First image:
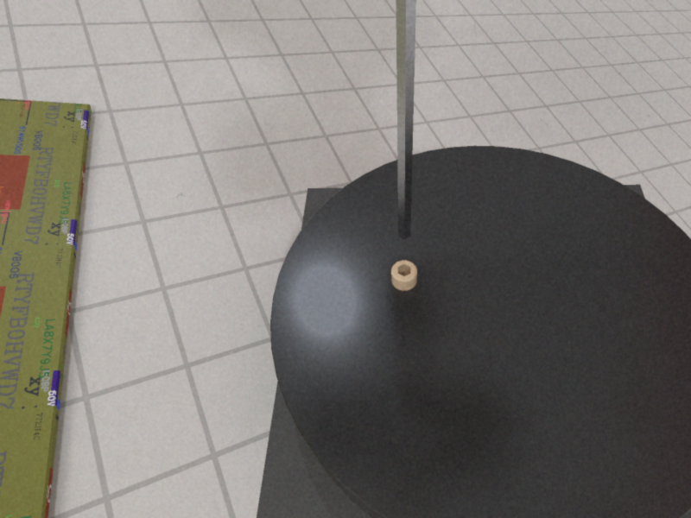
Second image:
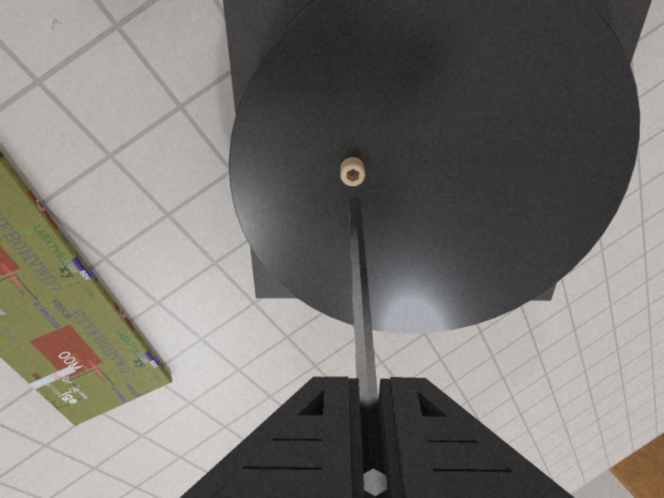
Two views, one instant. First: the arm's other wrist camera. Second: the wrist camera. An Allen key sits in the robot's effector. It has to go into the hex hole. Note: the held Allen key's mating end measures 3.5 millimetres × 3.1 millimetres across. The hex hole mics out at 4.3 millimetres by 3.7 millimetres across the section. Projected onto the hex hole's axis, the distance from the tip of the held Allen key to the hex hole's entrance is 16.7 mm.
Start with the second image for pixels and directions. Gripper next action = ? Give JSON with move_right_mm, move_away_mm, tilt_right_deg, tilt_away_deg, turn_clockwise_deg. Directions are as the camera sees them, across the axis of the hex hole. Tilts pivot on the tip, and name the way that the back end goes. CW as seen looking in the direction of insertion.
{"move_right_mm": 0.0, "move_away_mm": 0.0, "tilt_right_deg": 0, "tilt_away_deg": 0, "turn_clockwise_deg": 0}

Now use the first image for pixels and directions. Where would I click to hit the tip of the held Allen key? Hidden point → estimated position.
(404, 234)

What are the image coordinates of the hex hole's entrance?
(404, 270)

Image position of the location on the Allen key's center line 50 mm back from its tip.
(405, 57)

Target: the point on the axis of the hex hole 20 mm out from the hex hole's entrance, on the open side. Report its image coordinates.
(404, 226)

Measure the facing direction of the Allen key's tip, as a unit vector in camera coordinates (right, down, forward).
[0.10, 0.56, 0.82]

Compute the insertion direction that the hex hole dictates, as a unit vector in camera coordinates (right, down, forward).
[0.10, 0.56, 0.82]

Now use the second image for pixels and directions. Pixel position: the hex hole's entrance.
(352, 175)

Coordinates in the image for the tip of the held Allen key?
(354, 201)

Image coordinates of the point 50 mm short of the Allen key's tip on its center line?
(363, 332)

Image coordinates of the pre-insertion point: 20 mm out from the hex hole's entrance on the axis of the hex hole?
(355, 207)

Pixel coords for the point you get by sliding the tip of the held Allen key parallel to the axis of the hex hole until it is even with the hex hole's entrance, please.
(352, 175)

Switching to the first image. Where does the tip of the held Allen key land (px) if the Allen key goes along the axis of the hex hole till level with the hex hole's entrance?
(404, 270)
